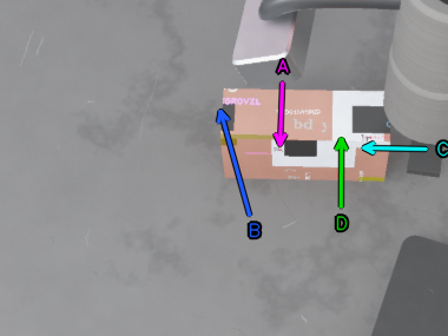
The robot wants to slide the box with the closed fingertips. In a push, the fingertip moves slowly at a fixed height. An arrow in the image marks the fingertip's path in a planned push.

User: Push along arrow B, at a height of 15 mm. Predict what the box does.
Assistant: It slides, and turns clockwise by about 45° (seen from above).

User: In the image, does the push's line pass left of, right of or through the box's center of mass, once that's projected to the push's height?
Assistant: Left of it

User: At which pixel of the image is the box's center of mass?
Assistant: [305, 135]

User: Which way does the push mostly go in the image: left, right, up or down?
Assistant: up

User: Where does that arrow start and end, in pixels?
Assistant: From [249, 214] to [220, 111]
